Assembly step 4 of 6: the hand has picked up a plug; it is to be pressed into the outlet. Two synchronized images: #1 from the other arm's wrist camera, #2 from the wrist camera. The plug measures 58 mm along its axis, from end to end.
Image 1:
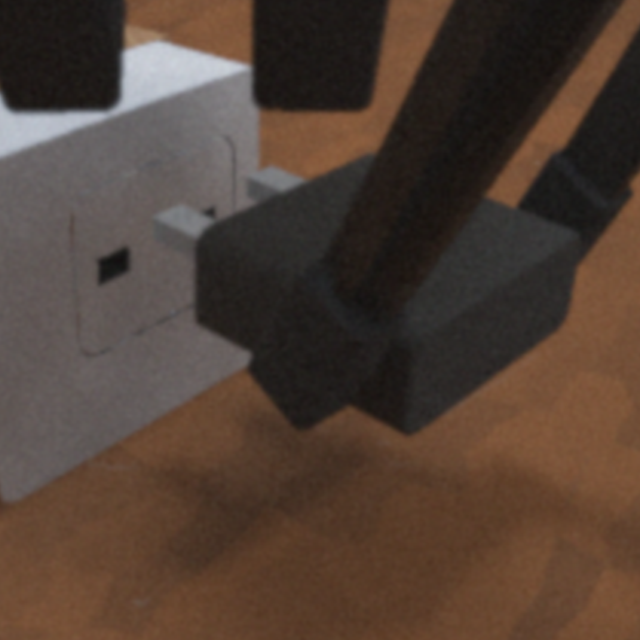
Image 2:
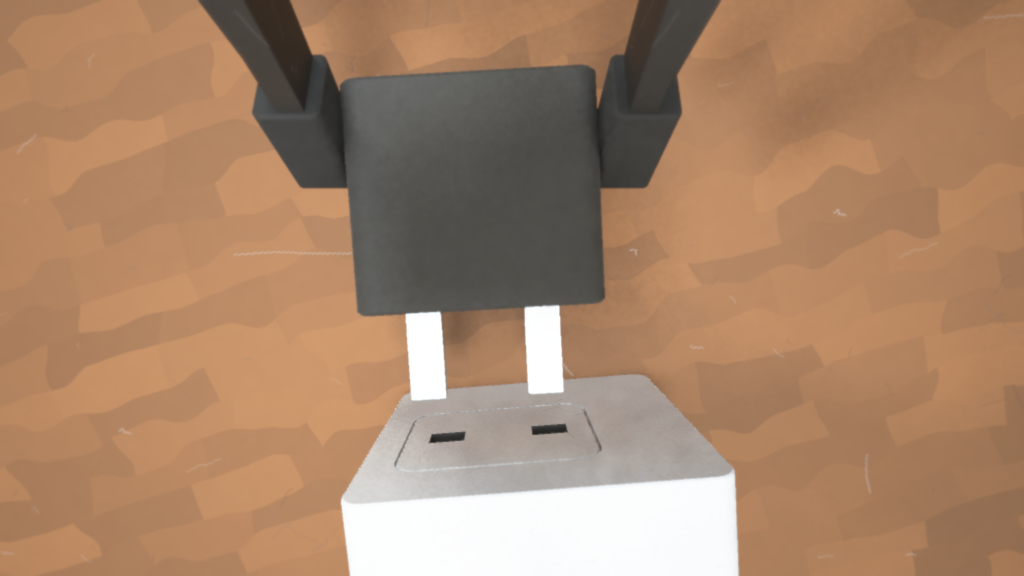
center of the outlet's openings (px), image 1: (158, 244)
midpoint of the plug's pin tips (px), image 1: (212, 199)
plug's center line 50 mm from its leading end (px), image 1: (457, 310)
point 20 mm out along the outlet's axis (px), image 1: (242, 280)
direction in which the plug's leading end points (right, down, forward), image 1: [-0.73, -0.38, 0.57]
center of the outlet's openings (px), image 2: (498, 433)
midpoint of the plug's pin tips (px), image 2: (487, 395)
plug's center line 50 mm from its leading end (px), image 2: (472, 128)
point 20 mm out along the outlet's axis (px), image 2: (490, 342)
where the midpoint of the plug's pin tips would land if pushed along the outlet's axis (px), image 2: (493, 457)
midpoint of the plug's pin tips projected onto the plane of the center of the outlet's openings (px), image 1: (160, 180)
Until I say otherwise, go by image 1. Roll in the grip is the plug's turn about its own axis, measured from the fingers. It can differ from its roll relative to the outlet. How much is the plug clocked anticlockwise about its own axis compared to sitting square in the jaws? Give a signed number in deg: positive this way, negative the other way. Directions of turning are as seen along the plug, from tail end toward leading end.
0
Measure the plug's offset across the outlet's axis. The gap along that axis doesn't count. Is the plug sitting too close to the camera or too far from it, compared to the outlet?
Too close
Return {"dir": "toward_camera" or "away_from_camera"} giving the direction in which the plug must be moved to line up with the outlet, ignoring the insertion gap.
{"dir": "away_from_camera"}
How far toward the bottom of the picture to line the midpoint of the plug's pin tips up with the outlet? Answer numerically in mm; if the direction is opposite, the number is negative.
10.7
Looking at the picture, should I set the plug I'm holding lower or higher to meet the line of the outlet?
lower
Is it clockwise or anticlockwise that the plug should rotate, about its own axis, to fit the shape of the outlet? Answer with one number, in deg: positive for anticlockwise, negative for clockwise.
-1
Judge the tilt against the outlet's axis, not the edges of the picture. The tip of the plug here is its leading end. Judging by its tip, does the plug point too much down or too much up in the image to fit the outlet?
up
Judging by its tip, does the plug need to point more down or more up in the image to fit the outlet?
down
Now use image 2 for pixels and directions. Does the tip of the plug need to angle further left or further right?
Further right
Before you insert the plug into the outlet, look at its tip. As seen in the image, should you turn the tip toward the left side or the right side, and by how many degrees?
The right side, 2 degrees
